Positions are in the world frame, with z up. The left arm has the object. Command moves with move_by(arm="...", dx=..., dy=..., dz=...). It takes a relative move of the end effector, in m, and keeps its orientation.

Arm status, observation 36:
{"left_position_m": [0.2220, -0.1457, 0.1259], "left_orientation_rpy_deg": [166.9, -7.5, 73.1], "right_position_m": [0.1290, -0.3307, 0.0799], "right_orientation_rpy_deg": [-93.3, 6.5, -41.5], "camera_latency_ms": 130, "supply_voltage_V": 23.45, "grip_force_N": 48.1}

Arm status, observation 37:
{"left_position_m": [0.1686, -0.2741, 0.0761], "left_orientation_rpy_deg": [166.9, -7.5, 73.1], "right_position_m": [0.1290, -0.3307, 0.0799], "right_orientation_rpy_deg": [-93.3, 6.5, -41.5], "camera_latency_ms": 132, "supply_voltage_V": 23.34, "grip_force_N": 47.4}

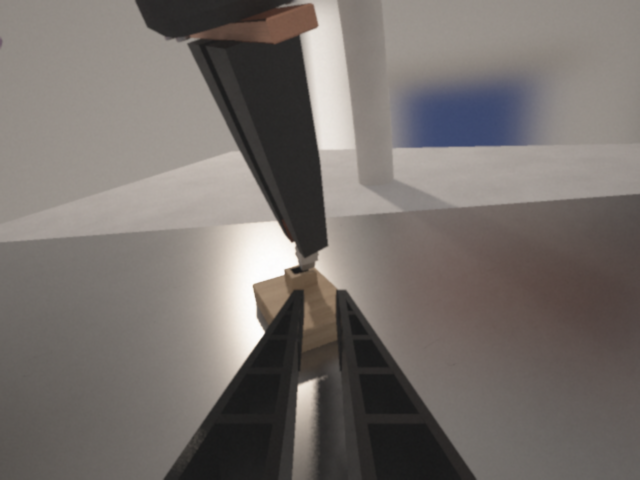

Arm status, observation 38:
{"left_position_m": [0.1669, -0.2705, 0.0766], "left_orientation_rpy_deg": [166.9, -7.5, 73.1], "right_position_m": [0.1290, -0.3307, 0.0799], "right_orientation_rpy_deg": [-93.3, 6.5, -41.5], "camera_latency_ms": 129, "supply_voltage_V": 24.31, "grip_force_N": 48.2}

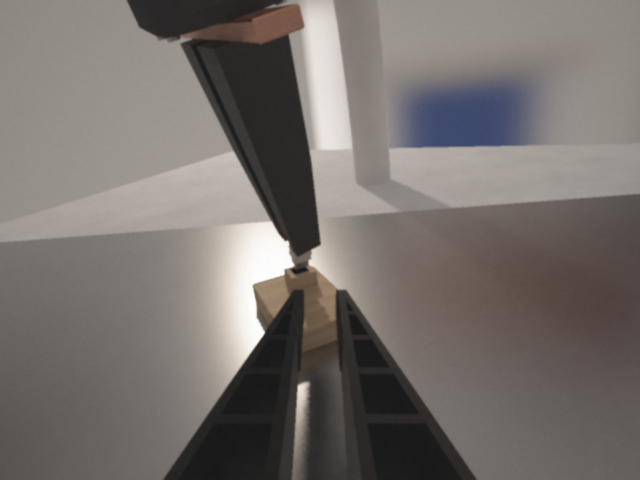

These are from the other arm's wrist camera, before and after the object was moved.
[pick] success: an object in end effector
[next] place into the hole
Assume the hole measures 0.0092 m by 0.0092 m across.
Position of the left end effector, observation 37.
[0.1686, -0.2741, 0.0761]
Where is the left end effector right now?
[0.1669, -0.2705, 0.0766]
